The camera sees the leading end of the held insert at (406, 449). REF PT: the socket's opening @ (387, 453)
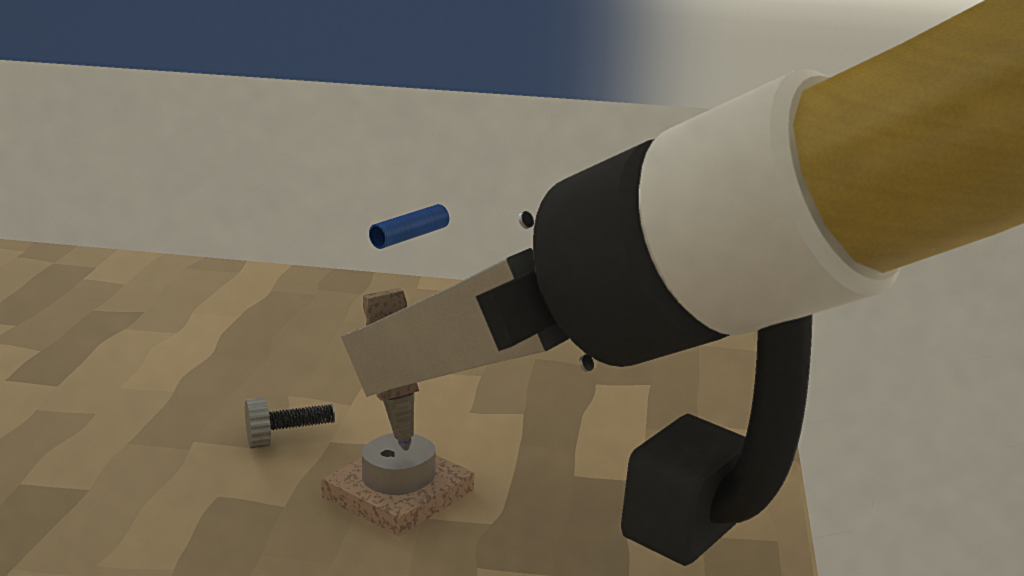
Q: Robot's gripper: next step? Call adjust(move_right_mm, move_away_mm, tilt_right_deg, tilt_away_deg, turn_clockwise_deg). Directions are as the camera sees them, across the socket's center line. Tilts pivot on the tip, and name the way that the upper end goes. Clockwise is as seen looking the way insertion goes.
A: adjust(-6.6, 3.1, 8, -6, -28)
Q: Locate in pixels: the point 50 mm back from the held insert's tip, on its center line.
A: (386, 316)
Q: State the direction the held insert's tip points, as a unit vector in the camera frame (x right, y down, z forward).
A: [0.11, 0.96, 0.27]
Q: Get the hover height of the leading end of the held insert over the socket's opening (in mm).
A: 3.3 mm
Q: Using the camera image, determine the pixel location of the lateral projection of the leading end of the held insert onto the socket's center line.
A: (387, 444)
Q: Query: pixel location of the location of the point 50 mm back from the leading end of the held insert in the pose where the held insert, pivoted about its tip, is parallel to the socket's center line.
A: (406, 320)
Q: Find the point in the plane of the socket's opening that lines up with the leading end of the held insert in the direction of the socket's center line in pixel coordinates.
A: (406, 457)
